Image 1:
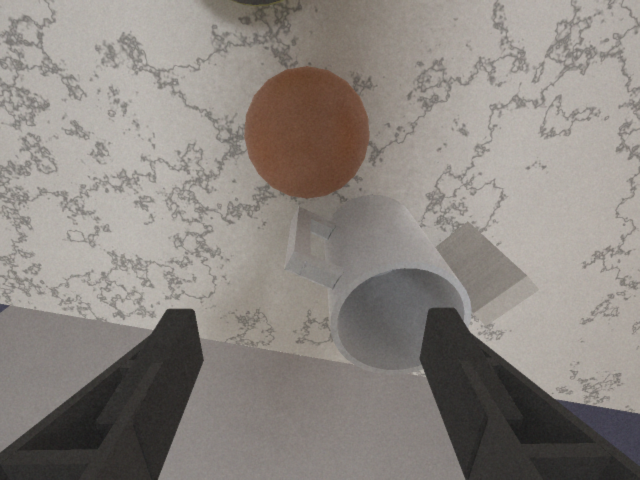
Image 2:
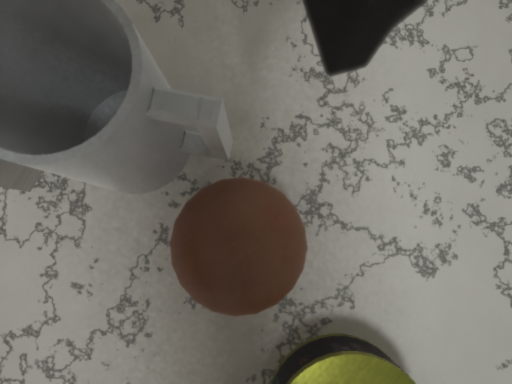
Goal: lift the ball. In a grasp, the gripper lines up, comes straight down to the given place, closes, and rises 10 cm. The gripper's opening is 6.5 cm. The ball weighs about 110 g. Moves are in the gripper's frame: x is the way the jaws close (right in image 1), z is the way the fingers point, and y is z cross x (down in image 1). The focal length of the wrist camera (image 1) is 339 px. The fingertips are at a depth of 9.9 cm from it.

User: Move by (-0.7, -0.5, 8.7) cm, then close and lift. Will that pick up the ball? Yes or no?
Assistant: No
